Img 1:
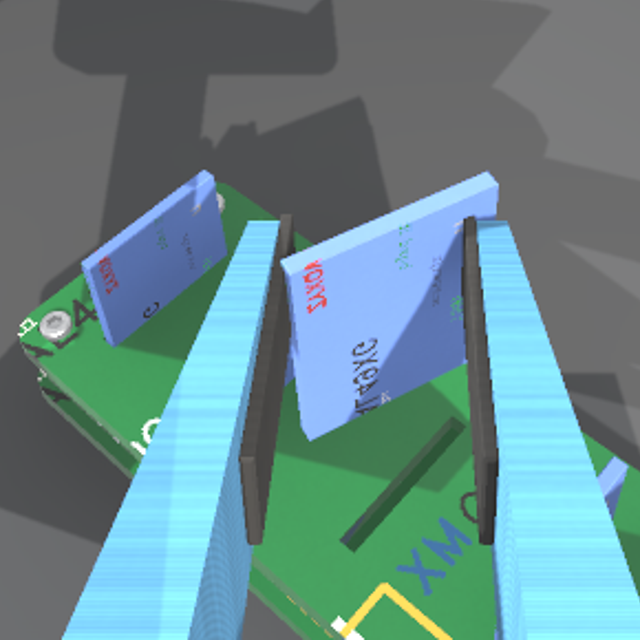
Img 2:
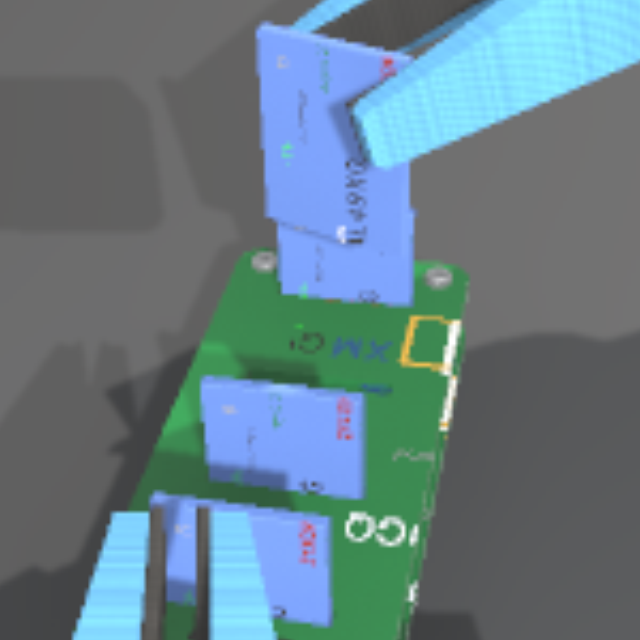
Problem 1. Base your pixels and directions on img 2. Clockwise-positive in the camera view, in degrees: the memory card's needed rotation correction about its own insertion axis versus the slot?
-20°
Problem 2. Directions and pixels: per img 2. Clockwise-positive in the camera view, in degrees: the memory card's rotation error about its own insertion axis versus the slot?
20°
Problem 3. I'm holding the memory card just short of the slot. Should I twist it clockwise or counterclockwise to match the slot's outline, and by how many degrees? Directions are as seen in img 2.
Counterclockwise, 20 degrees.
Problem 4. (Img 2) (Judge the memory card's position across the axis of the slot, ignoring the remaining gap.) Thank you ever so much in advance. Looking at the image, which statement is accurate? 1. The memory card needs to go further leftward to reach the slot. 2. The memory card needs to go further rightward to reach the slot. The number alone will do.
1
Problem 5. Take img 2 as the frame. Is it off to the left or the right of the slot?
right
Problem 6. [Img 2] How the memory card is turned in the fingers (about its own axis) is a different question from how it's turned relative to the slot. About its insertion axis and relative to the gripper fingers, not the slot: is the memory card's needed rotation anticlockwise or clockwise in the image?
clockwise
